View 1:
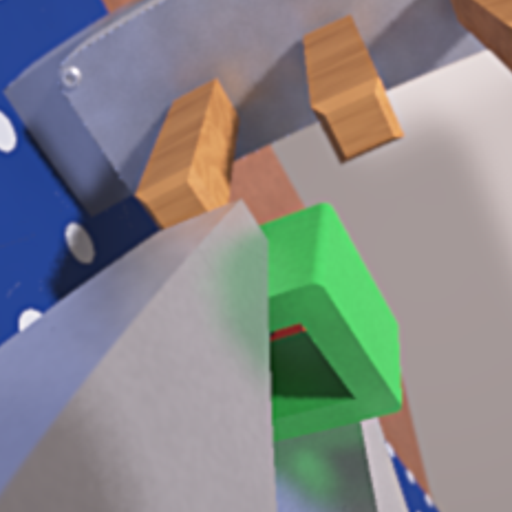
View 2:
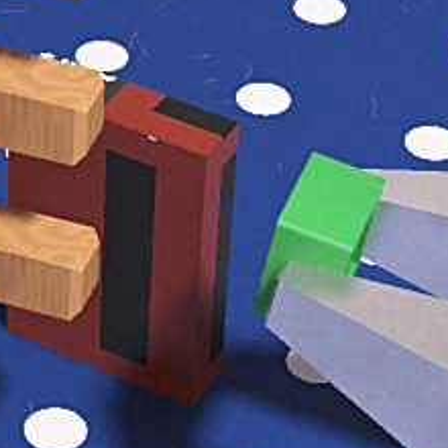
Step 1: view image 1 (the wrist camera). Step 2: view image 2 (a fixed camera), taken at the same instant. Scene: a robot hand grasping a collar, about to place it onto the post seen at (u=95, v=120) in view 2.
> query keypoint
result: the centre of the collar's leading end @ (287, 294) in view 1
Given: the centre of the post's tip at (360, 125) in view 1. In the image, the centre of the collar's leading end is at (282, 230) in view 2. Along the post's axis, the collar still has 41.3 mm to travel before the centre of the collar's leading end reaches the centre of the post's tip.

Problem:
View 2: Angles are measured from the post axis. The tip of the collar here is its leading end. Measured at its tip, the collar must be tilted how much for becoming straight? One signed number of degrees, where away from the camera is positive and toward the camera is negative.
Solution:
+5°
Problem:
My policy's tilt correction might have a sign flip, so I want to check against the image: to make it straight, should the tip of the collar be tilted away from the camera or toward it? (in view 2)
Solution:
The tip should be tilted away from the camera.
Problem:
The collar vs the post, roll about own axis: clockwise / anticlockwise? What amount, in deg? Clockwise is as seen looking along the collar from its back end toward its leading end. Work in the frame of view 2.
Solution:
0 deg
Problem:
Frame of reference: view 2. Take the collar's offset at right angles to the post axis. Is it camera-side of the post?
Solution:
No.
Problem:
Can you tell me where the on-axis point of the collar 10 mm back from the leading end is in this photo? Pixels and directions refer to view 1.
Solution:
(280, 344)
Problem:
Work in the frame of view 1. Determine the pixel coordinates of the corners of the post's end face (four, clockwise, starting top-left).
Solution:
(324, 114), (374, 92), (394, 136), (346, 157)
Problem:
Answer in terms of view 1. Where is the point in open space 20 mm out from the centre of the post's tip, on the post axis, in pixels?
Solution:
(373, 171)
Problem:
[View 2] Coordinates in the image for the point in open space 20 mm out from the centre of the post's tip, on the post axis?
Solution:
(186, 142)
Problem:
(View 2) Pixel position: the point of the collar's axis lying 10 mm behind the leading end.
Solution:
(327, 248)
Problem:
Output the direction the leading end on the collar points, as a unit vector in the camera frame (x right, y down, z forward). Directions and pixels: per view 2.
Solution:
[-0.91, -0.34, 0.24]
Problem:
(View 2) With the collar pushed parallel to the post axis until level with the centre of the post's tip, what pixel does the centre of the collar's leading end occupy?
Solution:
(94, 184)
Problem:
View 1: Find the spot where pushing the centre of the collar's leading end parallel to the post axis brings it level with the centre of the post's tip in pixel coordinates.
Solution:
(283, 166)
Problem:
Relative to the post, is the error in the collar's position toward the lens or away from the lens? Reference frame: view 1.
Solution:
Away from the lens
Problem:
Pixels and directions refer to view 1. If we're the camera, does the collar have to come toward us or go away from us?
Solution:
toward us
